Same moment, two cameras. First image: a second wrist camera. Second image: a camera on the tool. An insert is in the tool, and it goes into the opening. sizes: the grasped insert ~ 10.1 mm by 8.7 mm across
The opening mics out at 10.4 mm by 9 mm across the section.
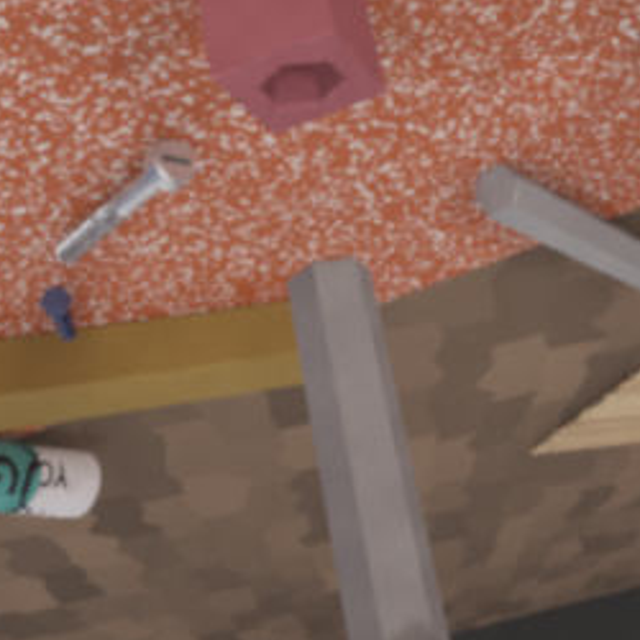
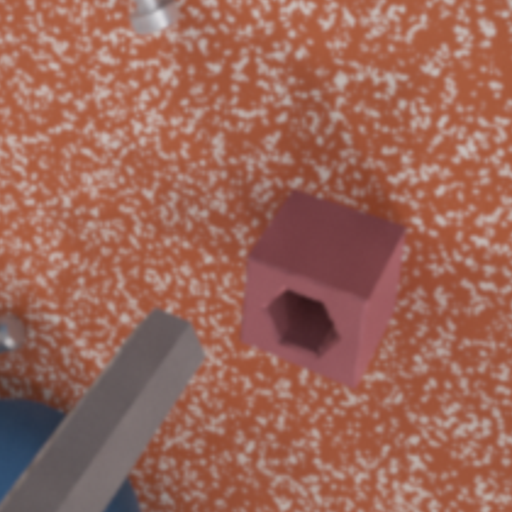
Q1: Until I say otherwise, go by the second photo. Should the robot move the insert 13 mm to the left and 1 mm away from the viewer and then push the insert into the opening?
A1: No. That move goes the wrong way. Move the insert 13 mm to the right and 1 mm away from the viewer. Then slide it straight in.

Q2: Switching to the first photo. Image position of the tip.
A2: (328, 273)

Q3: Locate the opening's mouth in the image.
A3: (302, 87)

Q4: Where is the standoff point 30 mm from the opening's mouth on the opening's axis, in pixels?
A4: (351, 328)

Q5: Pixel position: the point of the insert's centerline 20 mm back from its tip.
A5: (361, 442)

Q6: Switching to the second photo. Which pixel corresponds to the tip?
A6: (172, 338)

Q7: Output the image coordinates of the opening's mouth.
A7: (300, 323)

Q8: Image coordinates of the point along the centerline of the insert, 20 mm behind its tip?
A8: (101, 437)

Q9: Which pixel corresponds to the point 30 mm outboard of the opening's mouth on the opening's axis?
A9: (215, 466)

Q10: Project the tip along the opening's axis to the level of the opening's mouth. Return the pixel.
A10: (225, 264)

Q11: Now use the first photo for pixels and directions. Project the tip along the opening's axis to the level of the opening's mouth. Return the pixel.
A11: (302, 139)

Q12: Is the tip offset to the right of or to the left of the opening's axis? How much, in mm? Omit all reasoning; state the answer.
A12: 1 mm left

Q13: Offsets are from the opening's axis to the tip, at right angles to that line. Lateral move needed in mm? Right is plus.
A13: 1 mm

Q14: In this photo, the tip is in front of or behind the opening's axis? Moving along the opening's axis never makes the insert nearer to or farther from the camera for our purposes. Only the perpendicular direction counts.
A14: Behind
